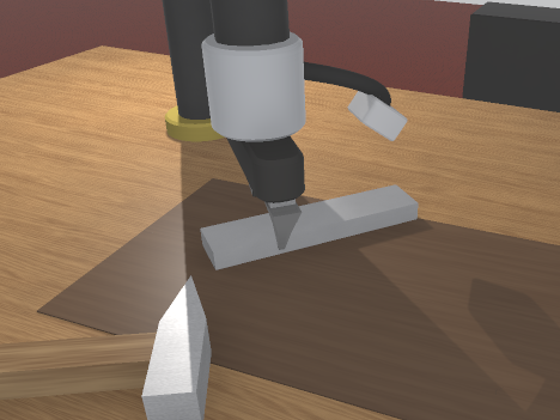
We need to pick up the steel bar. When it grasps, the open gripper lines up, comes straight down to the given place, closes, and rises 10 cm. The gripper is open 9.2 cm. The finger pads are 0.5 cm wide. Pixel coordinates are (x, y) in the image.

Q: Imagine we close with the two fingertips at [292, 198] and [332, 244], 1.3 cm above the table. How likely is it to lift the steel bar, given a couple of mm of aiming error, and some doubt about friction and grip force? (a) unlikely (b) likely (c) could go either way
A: b
